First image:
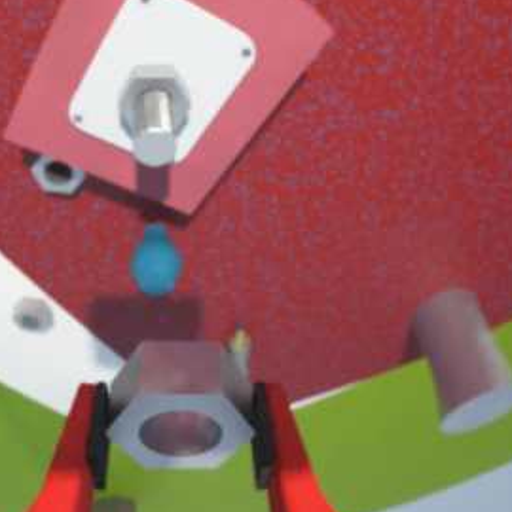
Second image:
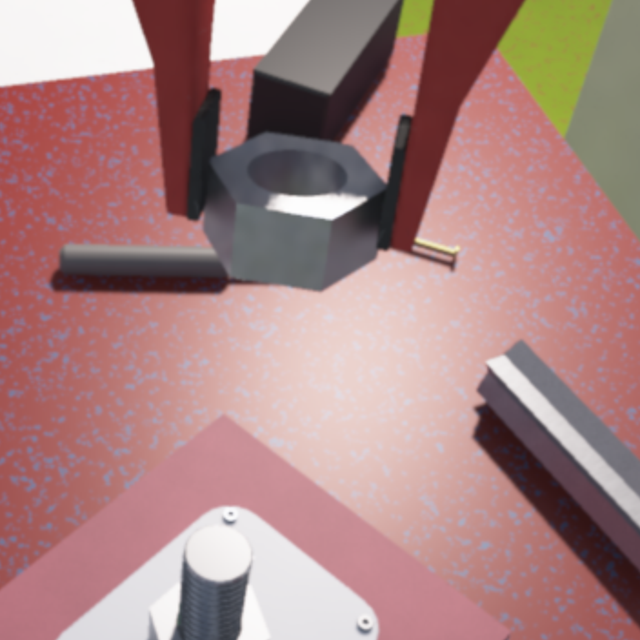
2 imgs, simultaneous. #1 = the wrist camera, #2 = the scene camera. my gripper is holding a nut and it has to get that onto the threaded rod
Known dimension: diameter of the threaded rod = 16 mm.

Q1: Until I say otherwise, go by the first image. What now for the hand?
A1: Swing the nut's back end 2.6° right and 11.2° away from the camera, pivoting on its leading end. Shift the nut 4.8 mm left and 2.0 mm away from the camera. Then push it straight on.
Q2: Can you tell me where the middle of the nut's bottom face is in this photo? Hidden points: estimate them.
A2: [180, 382]
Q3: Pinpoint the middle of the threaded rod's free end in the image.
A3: [154, 148]
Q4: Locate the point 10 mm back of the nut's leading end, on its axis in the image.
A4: [180, 420]
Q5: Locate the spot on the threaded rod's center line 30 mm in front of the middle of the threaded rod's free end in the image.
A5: [155, 204]
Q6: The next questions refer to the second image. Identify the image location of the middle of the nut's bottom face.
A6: [288, 246]
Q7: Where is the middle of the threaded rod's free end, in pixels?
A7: [218, 552]
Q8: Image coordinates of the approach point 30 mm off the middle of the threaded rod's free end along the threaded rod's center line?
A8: [229, 470]
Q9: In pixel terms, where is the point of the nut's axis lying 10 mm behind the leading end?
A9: [294, 192]
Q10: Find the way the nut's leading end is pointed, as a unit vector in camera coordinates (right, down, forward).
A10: [-0.04, 0.79, 0.61]
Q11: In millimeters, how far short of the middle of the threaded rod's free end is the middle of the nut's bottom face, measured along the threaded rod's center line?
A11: 90.8 mm
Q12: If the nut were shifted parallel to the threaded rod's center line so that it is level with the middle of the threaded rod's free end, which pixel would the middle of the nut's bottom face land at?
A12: [241, 549]
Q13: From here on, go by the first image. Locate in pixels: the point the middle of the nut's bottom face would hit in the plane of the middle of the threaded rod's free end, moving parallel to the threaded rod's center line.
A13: [168, 143]
